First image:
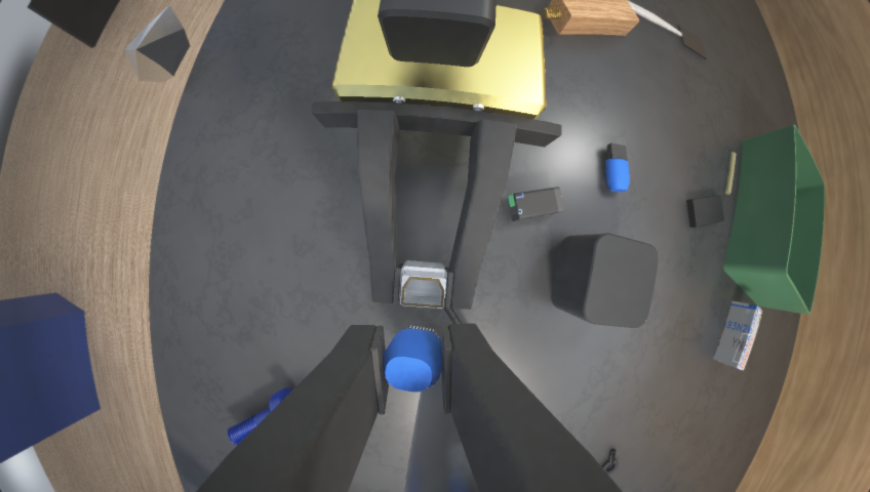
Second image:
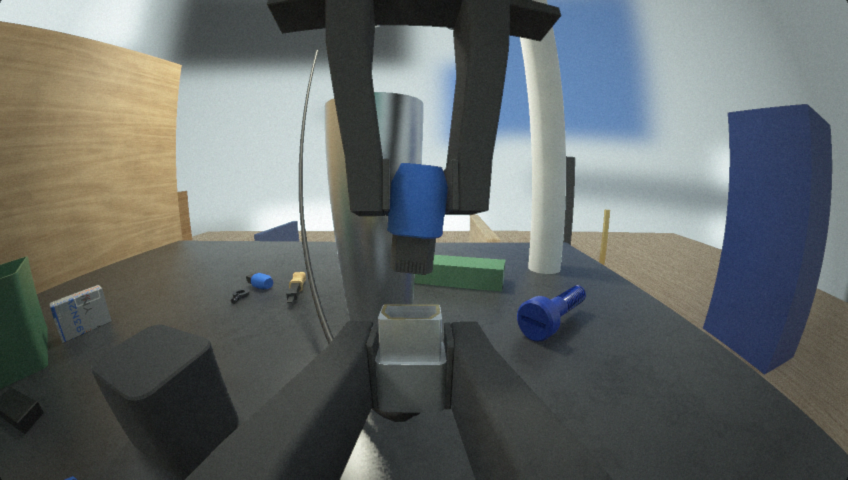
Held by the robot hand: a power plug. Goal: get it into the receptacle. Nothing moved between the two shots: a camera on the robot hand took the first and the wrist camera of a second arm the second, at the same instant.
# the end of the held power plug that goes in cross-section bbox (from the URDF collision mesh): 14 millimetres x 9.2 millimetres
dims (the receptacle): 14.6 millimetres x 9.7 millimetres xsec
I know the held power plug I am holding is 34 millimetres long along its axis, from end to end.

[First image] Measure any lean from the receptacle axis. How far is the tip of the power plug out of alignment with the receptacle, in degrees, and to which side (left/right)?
6 degrees, right
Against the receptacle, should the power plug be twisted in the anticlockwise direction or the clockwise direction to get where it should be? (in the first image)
anticlockwise
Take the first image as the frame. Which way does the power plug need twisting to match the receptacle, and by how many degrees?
Counterclockwise, 3°
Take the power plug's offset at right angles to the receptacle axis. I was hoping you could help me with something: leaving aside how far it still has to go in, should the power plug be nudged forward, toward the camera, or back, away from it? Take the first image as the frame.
forward
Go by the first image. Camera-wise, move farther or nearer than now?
Nearer
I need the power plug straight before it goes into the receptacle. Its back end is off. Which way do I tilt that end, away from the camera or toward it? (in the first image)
Away from the camera.
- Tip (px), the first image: (420, 338)
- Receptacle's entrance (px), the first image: (423, 292)
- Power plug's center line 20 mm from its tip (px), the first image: (414, 357)
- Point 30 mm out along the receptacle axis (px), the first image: (423, 316)
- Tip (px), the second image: (411, 269)
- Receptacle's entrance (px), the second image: (410, 311)
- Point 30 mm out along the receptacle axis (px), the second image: (409, 204)
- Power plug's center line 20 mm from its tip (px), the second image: (417, 208)
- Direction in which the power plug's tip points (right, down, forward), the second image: [-0.10, 0.98, 0.20]
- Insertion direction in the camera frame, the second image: [0.00, 0.99, 0.12]
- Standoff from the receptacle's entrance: 9 mm
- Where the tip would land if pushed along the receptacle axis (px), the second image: (411, 294)
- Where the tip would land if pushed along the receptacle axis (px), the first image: (421, 330)
